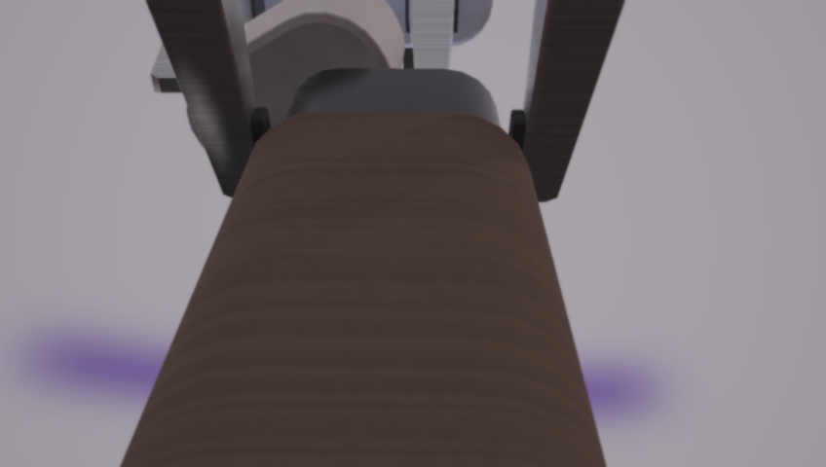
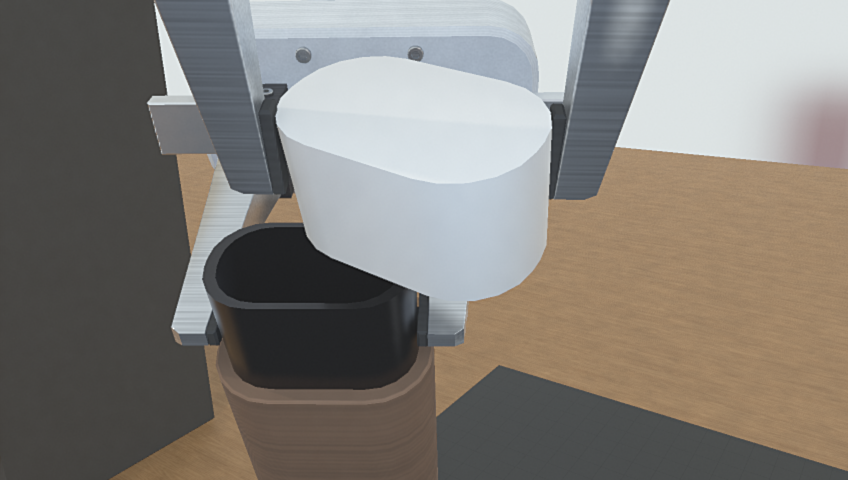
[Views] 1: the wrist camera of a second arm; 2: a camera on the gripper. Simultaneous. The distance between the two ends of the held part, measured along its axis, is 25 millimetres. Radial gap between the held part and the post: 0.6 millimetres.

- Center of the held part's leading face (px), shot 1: [288, 104]
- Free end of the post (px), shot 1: [393, 126]
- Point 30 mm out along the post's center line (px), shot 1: [397, 68]
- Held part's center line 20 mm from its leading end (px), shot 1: [307, 68]
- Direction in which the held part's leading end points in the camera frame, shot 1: [-0.06, 0.58, -0.81]
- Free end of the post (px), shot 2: [309, 262]
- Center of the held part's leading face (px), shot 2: [421, 226]
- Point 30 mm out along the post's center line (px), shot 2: [284, 134]
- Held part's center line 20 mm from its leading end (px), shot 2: [411, 137]
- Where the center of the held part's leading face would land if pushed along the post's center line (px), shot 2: [423, 261]
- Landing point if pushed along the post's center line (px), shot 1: [281, 123]
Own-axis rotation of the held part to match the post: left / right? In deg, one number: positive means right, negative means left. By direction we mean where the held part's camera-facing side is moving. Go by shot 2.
30.1
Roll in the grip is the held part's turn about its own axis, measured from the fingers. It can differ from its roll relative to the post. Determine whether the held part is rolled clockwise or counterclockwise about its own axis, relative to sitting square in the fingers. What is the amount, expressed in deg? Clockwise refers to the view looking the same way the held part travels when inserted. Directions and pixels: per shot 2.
Clockwise, 30.1°
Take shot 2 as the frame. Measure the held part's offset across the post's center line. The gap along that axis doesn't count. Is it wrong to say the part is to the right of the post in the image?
No
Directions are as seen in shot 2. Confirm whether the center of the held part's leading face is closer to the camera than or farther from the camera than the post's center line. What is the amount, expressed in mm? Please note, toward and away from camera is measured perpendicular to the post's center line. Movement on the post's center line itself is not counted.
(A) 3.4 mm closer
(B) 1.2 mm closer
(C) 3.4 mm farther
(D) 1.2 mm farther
A
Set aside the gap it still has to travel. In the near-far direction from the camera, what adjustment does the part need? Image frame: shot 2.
Move it farther from the camera.
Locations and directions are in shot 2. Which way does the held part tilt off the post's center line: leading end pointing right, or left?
Right
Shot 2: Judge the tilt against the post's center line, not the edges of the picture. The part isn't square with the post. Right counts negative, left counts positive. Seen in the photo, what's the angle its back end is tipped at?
3.3°
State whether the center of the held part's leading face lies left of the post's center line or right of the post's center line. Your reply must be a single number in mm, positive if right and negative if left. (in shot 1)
-21.7
